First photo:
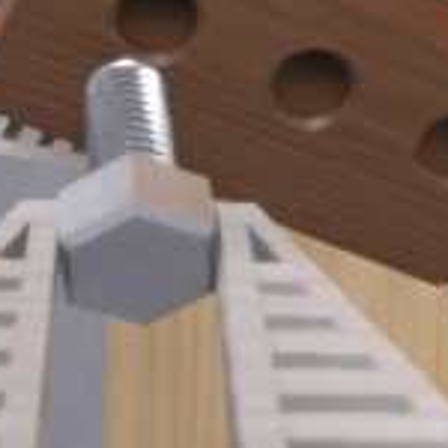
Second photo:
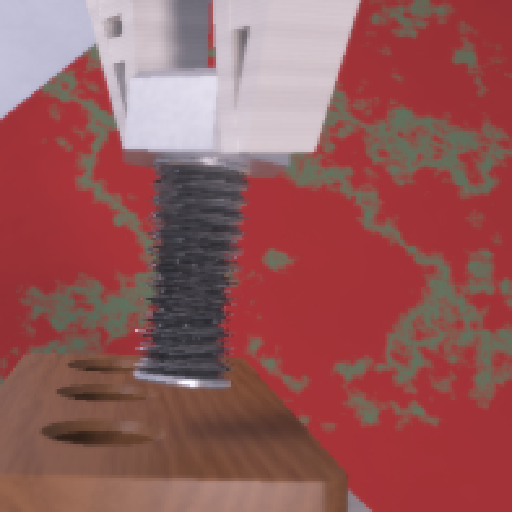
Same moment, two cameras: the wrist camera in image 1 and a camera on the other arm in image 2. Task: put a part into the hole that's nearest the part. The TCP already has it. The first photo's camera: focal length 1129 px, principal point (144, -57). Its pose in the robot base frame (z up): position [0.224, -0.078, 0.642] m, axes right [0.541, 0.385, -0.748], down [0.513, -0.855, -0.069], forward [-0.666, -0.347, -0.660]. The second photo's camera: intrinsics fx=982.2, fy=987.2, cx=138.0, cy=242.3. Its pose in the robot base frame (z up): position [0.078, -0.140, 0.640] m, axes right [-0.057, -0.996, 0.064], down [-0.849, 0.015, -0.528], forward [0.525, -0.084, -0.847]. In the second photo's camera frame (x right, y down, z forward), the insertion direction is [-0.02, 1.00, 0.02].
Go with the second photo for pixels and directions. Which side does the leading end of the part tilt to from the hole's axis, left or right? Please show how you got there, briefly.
Leading end at (181, 382)
30 mm back along its center line: (206, 126)
If it were straight, that would be at (188, 122)
The difference has a component of 18.6 px right
At about 8.56 px/mm, that's 18.6 / 8.56 = 2.2 mm
Its tail end leans asin(2.2 / 30) = 4° that way, so its leading end points left
=> left
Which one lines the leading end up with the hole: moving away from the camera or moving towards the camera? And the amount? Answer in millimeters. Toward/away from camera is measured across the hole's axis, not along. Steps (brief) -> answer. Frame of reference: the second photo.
The second photo: leading end at (181, 382), hole at (103, 431)
The first photo: leading end at (125, 90), hole at (156, 23)
Let g be the gap along the axis, d the offset away from the second photo's camera, and s the offset to the right in the second photo
s ≈ 9.0 mm
In the second photo it looks 5.7 mm out along the axis: 0.98 g + 0.21 d - 0.01 s = 5.7
In the first photo it looks -5.3 mm across the axis (right is positive): 0.84 d - 0.54 s = -5.3
Solving: g = 6.0 mm, d = -0.5 mm
=> away, 0.5 mm
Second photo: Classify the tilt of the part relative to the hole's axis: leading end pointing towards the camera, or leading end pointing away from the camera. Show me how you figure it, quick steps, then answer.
If it were straight, the part would be seen about 81° from end-on
It's seen about 85° from end-on
Its tail end leans 85 - 81 = 4° away from the camera, so its leading end points towards the camera
=> towards
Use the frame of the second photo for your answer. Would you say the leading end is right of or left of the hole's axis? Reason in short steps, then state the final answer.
Leading end at (181, 382), hole at (103, 431)
Gap along the axis ≈ 6.0 mm
Pushed straight in, it lands at (180, 434)
Its miss has a component of 77.4 px right
Scale that way ≈ 8.57 px/mm
Offset = 77.4 / 8.57 = 9.0 mm
=> right
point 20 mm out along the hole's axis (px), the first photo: (163, 97)
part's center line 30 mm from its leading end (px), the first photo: (137, 243)
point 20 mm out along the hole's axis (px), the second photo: (107, 260)
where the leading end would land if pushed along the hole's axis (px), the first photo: (125, 68)
